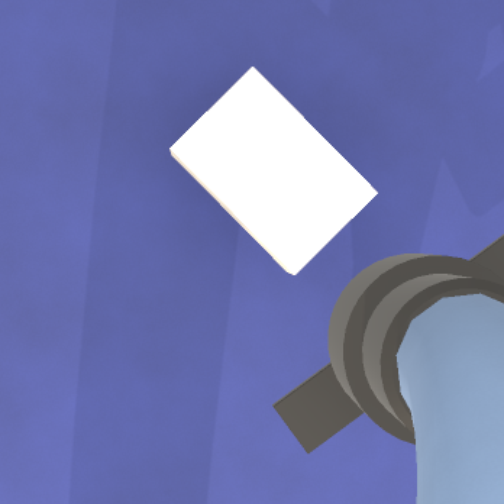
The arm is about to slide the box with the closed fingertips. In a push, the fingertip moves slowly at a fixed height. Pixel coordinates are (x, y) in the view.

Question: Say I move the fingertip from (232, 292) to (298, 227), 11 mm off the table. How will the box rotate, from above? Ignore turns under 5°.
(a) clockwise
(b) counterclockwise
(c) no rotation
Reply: b
